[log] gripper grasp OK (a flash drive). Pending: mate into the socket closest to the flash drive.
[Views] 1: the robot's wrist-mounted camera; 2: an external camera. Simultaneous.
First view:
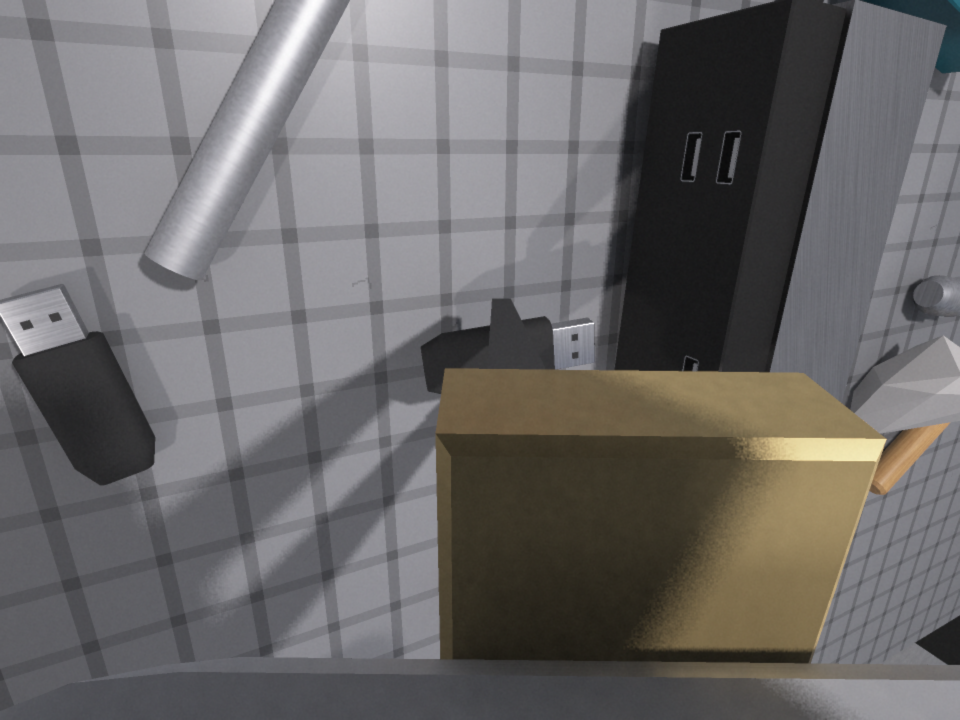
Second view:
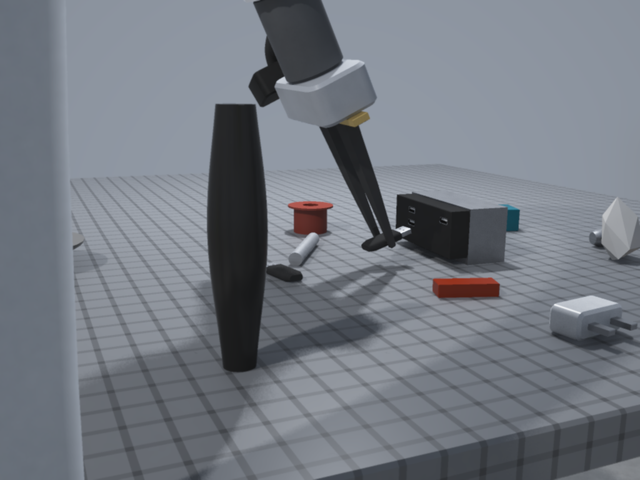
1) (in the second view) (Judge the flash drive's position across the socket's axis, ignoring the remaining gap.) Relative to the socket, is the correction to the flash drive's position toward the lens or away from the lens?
Toward the lens
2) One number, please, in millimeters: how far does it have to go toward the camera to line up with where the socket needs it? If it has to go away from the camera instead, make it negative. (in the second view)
+13 mm
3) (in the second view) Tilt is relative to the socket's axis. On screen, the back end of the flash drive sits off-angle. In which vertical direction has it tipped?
Down
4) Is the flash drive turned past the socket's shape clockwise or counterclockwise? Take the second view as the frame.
clockwise
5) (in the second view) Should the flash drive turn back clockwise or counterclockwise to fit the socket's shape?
counterclockwise
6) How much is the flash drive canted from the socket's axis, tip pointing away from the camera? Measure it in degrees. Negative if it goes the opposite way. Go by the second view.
6
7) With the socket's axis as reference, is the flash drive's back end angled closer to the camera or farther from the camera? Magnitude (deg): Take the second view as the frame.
6° closer
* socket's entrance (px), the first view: [688, 378]
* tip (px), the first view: [591, 339]
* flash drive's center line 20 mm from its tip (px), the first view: [521, 352]
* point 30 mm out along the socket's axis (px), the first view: [605, 391]
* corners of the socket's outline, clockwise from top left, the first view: [685, 356], [698, 361], [690, 401], [679, 395]
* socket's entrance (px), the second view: [443, 220]
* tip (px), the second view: [407, 229]
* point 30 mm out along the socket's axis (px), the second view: [413, 222]
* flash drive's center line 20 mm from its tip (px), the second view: [389, 237]
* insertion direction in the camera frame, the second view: [0.94, -0.07, 0.34]
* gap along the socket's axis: 30 mm
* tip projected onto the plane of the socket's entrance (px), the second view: [436, 227]
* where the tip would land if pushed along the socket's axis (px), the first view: [673, 331]
